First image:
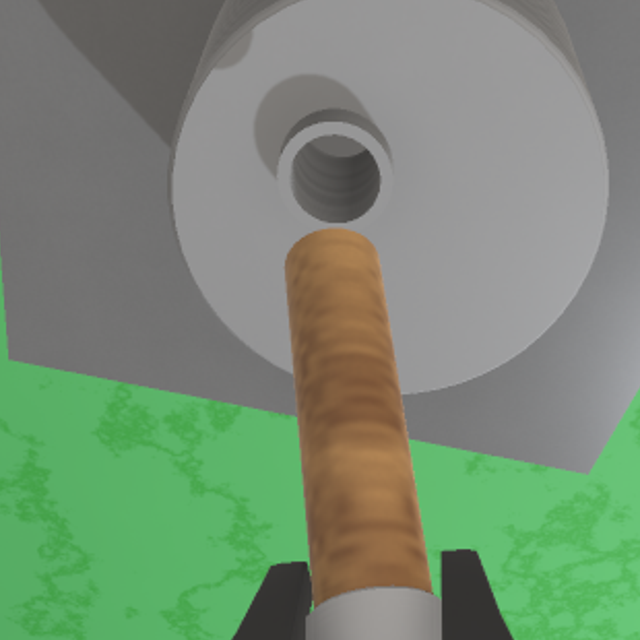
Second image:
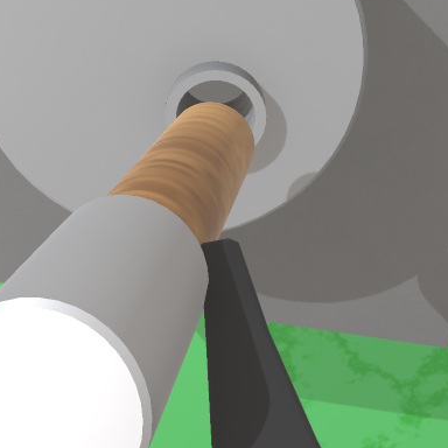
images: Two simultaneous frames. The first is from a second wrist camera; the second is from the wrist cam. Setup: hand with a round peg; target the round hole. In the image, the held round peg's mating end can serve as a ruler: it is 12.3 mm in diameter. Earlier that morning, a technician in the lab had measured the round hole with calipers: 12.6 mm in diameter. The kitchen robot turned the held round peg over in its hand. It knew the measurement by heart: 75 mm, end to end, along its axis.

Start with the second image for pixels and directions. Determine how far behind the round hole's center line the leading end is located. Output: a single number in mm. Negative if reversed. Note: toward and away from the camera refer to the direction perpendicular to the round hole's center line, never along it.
-3.0
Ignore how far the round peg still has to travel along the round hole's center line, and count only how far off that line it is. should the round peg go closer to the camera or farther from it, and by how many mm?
farther from the camera, 3.0 mm
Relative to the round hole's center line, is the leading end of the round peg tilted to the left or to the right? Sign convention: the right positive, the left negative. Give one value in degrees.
8
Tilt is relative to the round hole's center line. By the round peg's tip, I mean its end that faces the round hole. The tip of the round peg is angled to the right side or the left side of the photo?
It is angled to the right side.
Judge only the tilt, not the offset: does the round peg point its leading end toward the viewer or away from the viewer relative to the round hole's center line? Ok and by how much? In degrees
away, 11 deg
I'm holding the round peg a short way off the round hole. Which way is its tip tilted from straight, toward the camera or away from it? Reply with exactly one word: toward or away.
away
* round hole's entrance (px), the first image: (335, 180)
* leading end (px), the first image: (332, 266)
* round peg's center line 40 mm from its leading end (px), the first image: (365, 534)
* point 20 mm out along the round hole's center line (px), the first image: (327, 257)
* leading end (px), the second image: (211, 144)
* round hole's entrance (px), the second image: (215, 117)
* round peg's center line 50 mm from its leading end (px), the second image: (127, 274)
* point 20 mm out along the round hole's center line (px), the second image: (215, 174)
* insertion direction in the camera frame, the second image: [0.08, -0.28, 0.96]
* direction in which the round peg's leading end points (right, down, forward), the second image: [0.23, -0.09, 0.97]
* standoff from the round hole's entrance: 16.9 mm
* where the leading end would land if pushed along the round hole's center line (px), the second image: (211, 99)
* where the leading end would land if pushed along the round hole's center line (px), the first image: (337, 202)
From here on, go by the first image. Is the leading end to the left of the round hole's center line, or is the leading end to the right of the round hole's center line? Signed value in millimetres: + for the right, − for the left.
0.7
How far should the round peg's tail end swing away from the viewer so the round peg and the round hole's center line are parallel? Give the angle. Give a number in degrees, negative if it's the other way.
-11
